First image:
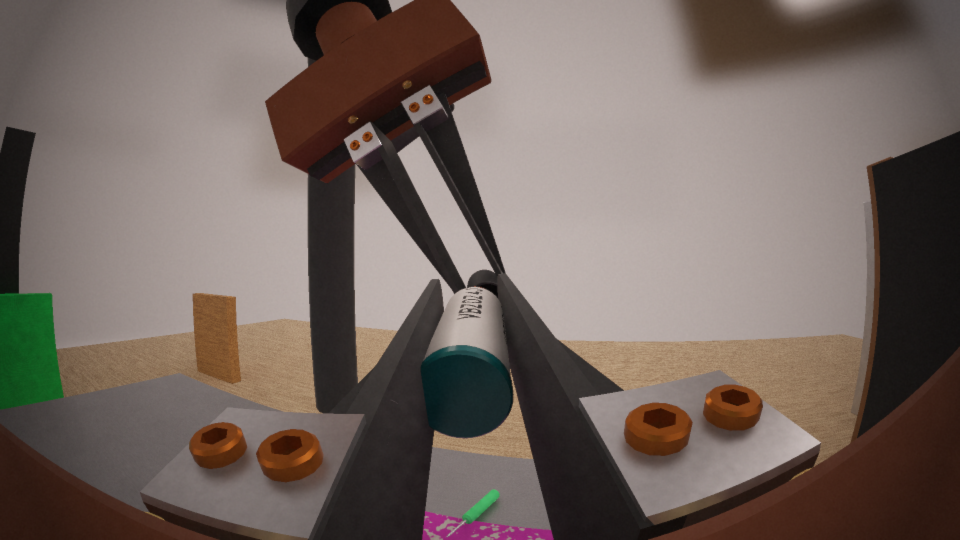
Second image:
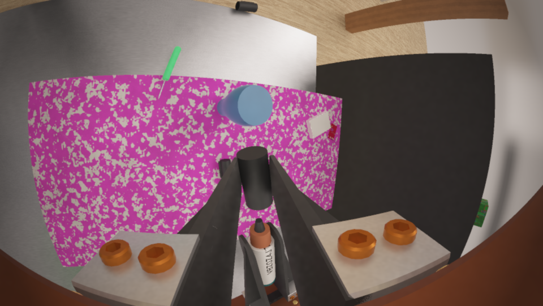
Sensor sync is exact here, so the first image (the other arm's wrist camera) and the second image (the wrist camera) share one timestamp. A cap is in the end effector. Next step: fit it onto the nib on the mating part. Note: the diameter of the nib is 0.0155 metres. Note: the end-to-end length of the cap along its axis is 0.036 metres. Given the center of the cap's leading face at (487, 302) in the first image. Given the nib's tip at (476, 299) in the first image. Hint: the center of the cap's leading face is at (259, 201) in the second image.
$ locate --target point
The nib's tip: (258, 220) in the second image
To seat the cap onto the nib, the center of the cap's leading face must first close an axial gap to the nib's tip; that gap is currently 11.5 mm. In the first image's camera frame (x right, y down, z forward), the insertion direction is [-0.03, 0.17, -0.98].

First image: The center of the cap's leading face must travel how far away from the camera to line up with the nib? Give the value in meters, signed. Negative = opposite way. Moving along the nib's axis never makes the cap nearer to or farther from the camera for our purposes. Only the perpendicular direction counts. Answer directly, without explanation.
-0.0039
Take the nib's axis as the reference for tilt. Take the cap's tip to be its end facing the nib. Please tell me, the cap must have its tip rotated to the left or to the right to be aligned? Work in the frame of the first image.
To the left.
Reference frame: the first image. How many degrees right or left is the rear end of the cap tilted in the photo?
3° left.
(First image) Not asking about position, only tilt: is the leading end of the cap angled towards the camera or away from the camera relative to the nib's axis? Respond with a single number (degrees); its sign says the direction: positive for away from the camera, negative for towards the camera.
-2
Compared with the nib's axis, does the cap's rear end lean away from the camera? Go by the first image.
Yes
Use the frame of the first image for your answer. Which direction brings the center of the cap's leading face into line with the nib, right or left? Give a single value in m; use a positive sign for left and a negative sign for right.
0.0045
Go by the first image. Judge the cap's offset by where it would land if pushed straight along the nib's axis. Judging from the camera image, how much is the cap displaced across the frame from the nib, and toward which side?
4.5 mm toward the right
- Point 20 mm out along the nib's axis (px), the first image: (478, 288)
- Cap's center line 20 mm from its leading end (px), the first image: (485, 292)
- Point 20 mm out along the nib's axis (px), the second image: (256, 196)
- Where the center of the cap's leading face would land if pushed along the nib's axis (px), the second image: (260, 214)
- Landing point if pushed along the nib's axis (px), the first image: (487, 310)
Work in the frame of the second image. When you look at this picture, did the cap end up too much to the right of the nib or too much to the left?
right
